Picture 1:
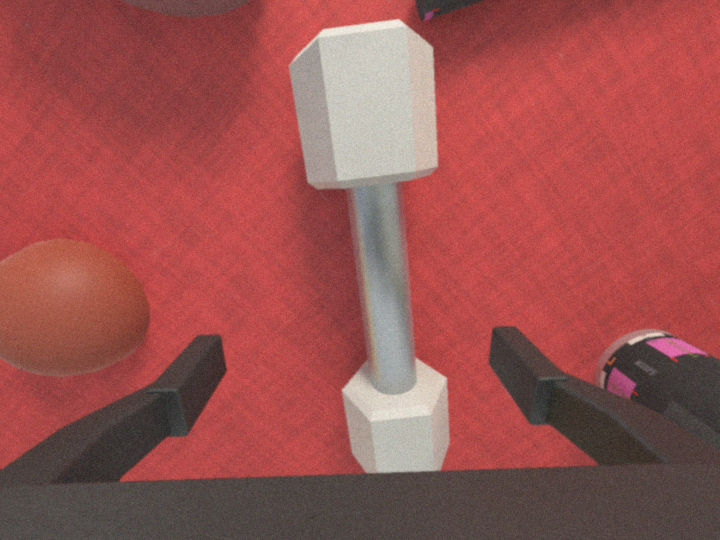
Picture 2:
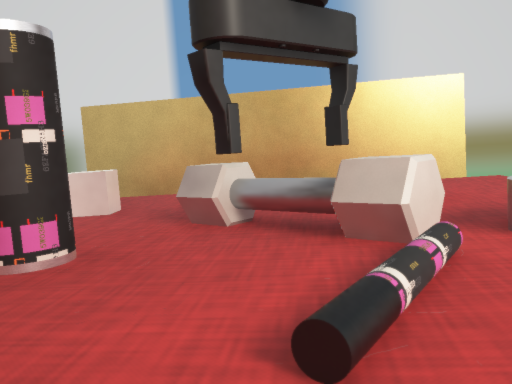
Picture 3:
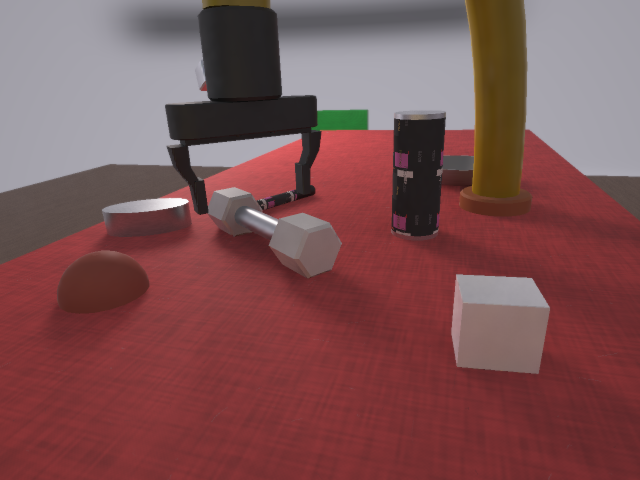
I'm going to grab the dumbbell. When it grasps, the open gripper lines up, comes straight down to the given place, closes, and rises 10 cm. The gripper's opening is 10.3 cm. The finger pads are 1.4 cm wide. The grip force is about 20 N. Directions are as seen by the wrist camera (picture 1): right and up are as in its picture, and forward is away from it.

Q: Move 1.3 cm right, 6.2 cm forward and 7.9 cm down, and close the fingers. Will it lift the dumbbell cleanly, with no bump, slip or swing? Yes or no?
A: No
